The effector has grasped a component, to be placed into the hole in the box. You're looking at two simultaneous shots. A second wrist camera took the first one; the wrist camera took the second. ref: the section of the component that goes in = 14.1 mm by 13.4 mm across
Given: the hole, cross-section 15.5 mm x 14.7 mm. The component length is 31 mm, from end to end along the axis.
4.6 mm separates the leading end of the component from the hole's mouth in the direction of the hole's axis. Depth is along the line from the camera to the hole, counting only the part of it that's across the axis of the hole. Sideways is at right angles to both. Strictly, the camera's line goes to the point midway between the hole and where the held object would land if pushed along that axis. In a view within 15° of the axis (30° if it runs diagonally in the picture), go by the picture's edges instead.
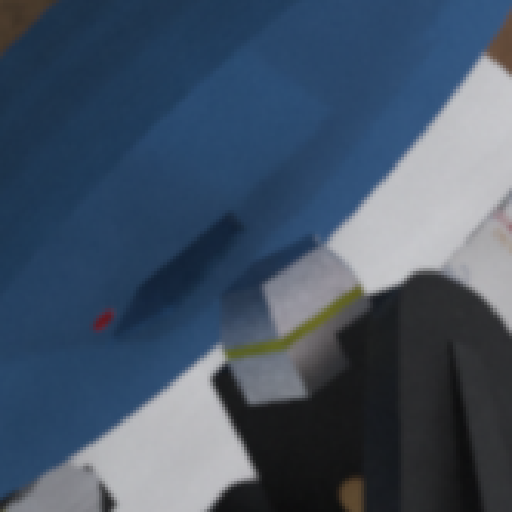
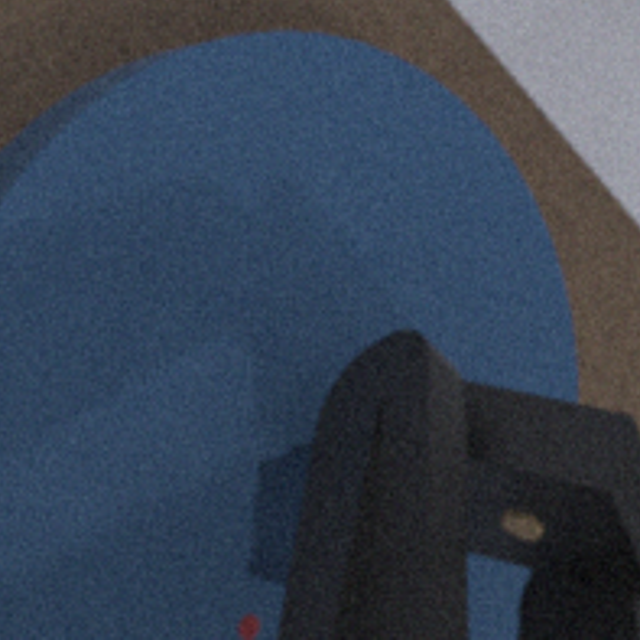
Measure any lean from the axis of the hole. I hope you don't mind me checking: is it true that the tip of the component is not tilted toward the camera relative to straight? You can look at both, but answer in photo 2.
No
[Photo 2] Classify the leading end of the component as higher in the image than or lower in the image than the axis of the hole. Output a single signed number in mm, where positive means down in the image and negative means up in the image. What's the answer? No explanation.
-7.1
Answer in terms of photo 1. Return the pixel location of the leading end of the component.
(273, 264)
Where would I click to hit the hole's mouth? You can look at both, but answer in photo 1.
(180, 278)
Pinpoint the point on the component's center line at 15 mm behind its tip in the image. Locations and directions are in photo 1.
(349, 416)
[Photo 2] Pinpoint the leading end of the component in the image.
(346, 439)
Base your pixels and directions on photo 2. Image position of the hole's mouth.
(316, 516)
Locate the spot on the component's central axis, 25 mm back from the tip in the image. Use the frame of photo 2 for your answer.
(581, 495)
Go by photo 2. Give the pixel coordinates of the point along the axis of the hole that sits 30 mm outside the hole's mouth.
(506, 568)
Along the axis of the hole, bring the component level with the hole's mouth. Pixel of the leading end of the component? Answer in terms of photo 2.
(321, 435)
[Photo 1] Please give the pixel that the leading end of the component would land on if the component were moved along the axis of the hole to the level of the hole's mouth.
(241, 226)
